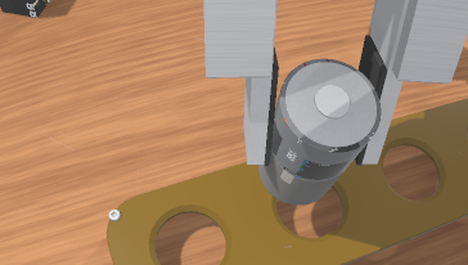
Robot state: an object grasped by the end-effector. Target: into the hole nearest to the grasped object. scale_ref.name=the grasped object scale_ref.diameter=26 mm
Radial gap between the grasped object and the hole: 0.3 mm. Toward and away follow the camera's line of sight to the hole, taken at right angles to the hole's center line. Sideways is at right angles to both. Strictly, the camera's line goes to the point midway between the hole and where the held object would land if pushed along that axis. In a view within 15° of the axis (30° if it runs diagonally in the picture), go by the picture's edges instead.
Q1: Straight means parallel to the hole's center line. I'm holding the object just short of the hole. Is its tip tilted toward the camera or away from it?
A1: Away from the camera.
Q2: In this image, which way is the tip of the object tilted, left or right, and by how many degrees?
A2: Left, 3 degrees
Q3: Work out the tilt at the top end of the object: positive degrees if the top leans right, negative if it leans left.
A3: +3°
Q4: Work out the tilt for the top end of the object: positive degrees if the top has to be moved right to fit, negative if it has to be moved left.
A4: -3°
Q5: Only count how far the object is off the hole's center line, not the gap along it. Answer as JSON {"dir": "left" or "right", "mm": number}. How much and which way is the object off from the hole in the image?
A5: {"dir": "left", "mm": 9.9}
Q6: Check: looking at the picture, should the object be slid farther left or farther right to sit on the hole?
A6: Farther right
